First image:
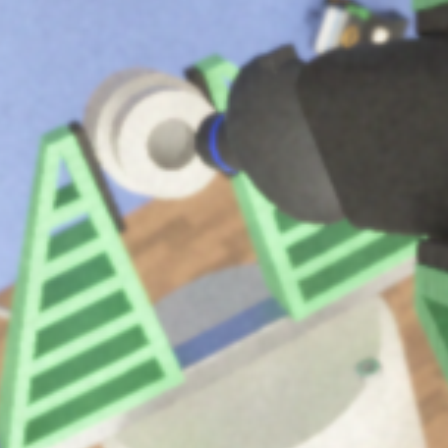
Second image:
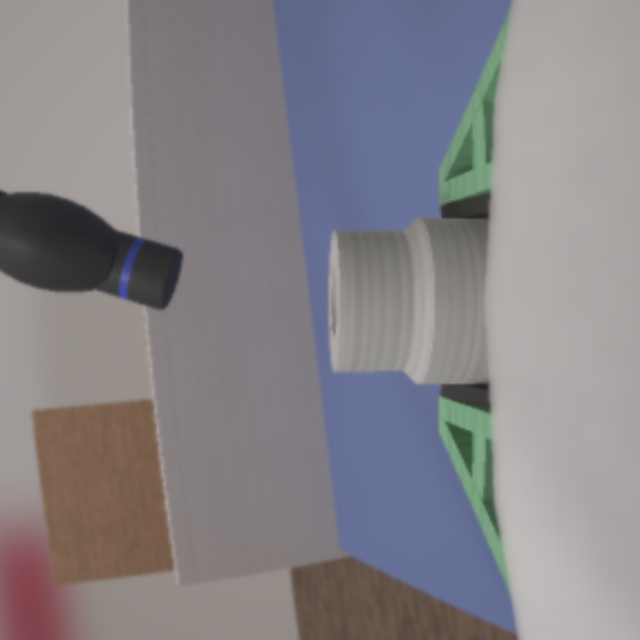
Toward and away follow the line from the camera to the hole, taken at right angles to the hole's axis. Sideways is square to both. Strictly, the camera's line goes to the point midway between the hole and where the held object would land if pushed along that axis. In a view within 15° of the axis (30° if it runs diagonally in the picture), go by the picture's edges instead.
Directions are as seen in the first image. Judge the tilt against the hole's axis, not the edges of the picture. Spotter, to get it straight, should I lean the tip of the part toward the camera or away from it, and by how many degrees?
Away from the camera, 8.0°

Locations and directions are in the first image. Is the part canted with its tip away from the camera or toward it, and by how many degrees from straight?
Tip toward the camera, 8.0°

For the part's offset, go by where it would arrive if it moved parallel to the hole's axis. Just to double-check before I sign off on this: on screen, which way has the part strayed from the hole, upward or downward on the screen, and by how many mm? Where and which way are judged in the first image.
Upward, 3.5 mm

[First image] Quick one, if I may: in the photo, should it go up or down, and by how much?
Down, 3.5 mm

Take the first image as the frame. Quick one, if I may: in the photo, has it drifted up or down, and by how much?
Up, 3.5 mm

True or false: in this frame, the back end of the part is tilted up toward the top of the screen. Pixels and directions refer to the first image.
True
